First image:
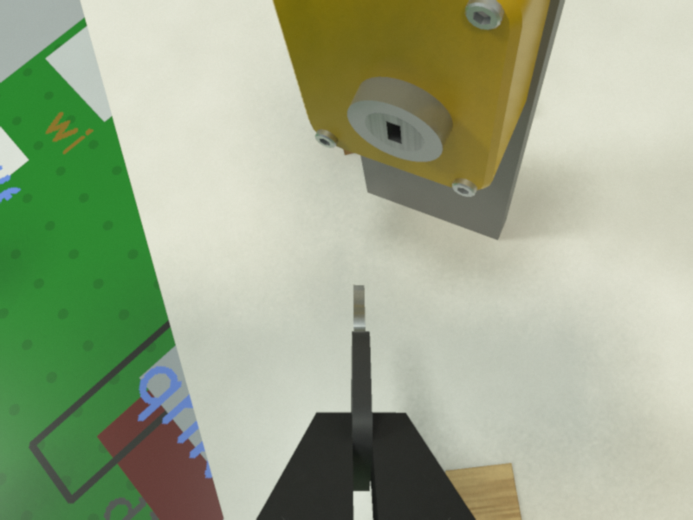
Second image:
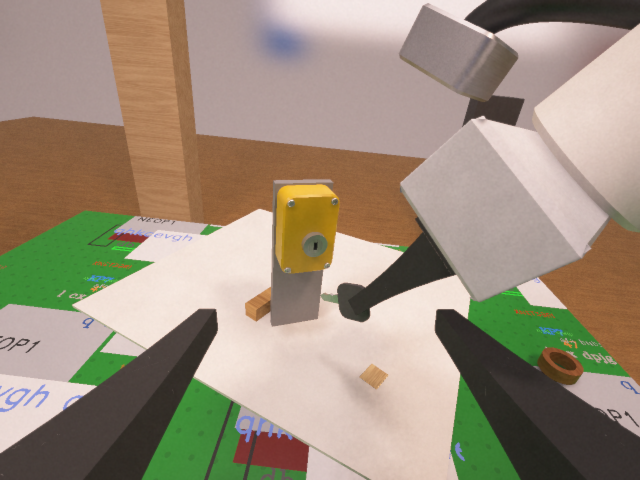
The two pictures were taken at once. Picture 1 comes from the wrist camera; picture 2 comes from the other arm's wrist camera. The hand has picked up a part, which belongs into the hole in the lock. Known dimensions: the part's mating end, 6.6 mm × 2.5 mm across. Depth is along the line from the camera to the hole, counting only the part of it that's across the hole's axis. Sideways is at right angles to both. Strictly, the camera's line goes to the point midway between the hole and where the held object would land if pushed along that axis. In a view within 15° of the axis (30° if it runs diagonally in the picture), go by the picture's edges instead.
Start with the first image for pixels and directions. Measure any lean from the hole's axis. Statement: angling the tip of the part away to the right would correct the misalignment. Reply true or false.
true
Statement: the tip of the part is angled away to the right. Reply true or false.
false
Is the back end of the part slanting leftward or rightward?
It slants rightward.
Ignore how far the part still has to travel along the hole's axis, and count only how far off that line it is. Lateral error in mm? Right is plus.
7.1 mm
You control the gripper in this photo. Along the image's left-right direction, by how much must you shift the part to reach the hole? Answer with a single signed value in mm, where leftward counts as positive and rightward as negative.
+7.1 mm
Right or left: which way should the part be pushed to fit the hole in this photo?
It should be pushed to the left.
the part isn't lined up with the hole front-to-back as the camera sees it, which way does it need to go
forward, toward the camera
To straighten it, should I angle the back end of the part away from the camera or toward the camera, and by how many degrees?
Away from the camera, 30 degrees
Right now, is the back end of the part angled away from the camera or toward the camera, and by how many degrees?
Toward the camera, 30 degrees
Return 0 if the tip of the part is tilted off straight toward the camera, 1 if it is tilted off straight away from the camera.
1
